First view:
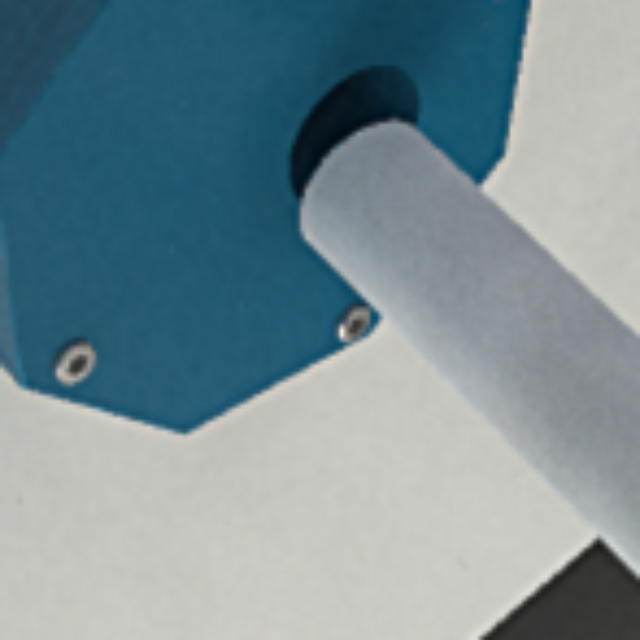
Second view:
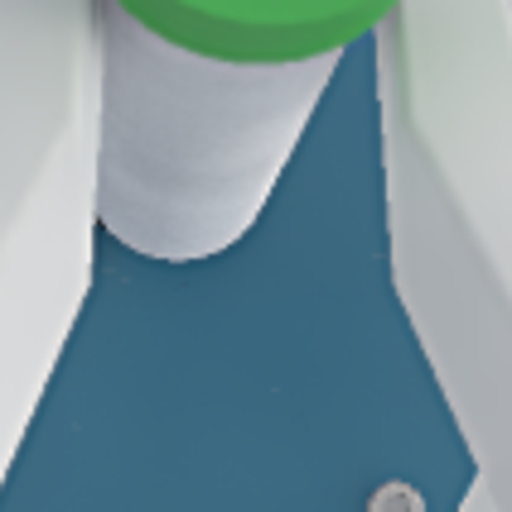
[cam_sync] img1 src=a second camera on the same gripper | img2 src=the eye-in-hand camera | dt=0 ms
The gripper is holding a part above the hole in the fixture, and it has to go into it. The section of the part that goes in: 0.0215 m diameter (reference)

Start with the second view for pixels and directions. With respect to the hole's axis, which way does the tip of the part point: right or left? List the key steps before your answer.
Tip at (176, 170)
50 mm back along its center line: (202, 79)
If it were straight, that would be at (162, 77)
The difference has a component of 39.6 px right
At about 10.34 px/mm, that's 39.6 / 10.34 = 3.8 mm
Its back end leans asin(3.8 / 50) = 4° that way, so its tip points left
Final answer: left
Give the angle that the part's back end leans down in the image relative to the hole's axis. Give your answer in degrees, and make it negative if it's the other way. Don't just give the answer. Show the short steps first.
Tip at (176, 170)
50 mm back along its center line: (202, 79)
If it were straight, that would be at (162, 77)
The difference has a component of 1.3 px down in the image
At about 10.01 px/mm, that's 1.3 / 10.01 = 0.1 mm
Its back end leans asin(0.1 / 50) = 0° that way
Final answer: 0
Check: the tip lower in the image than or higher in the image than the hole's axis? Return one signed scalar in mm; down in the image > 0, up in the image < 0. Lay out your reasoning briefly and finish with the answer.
Tip at (176, 170), hole at (158, 145)
Gap along the axis ≈ 7.2 mm
Pushed straight in, it lands at (178, 181)
Its miss has a component of 35.1 px down in the image
Scale that way ≈ 8.15 px/mm
Offset = 35.1 / 8.15 = 4.3 mm
Final answer: 4.3
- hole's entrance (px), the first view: (355, 138)
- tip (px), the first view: (358, 181)
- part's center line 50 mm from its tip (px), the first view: (591, 407)
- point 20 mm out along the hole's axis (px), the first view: (443, 209)
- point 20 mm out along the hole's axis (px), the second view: (151, 112)
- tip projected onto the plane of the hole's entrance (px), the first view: (328, 156)
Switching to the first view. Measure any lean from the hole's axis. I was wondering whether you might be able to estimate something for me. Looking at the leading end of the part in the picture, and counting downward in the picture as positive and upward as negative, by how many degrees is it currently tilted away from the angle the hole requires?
-4°
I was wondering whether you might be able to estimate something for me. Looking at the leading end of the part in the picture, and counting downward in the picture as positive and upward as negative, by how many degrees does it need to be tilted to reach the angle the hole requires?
+4°
